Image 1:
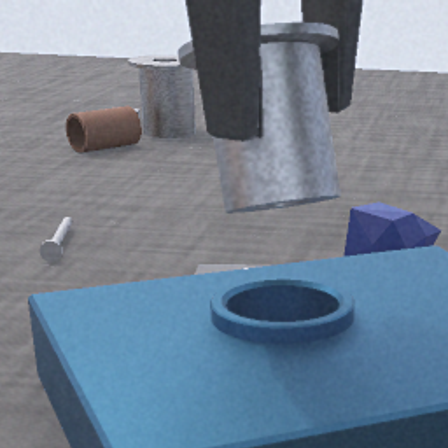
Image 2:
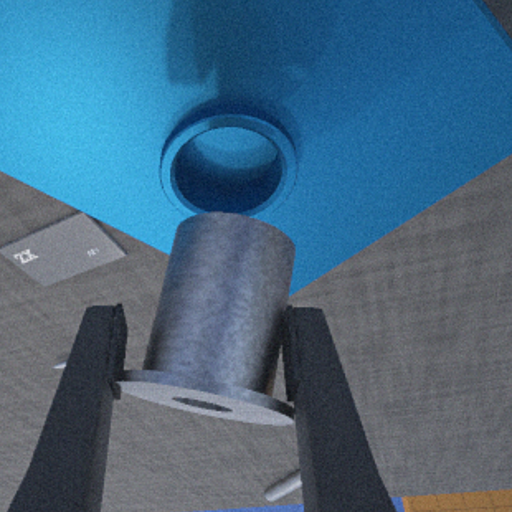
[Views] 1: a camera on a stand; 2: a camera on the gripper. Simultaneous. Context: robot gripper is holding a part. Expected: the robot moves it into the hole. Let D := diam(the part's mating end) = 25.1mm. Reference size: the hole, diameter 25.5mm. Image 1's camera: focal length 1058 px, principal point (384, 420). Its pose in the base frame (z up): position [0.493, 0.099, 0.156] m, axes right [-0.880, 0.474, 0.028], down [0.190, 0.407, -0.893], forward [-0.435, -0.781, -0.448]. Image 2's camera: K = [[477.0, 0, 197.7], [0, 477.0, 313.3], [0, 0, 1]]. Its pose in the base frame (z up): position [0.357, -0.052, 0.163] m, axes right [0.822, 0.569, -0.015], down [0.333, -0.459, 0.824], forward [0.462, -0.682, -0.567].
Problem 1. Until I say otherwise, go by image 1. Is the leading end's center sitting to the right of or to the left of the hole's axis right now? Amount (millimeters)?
0.4 mm right
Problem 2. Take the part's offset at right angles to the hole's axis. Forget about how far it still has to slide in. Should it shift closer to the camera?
No
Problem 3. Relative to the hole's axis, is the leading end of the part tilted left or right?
Right
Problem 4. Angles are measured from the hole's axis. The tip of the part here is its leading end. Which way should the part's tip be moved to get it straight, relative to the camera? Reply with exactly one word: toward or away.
away
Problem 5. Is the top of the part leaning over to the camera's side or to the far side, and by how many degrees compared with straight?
To the far side, 18 degrees.
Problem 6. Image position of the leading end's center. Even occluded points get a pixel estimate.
(283, 204)
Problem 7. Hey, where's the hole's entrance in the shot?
(282, 299)
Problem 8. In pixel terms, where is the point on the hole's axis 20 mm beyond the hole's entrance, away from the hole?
(281, 212)
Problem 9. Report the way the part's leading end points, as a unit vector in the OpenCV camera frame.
[0.14, 0.98, 0.15]
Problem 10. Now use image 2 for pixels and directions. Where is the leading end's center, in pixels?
(234, 244)
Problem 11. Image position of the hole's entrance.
(228, 178)
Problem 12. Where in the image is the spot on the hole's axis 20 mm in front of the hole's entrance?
(230, 240)
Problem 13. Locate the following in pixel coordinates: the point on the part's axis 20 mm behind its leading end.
(216, 335)
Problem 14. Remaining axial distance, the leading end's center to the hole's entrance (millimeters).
22.2 mm
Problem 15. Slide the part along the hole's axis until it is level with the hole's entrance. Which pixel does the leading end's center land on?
(232, 174)
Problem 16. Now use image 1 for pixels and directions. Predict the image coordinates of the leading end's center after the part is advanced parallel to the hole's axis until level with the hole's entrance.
(284, 301)
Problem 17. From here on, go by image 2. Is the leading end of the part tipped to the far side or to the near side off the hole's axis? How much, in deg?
16° to the near side
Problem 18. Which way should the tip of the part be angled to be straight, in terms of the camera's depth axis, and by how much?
Away from the camera, 16°
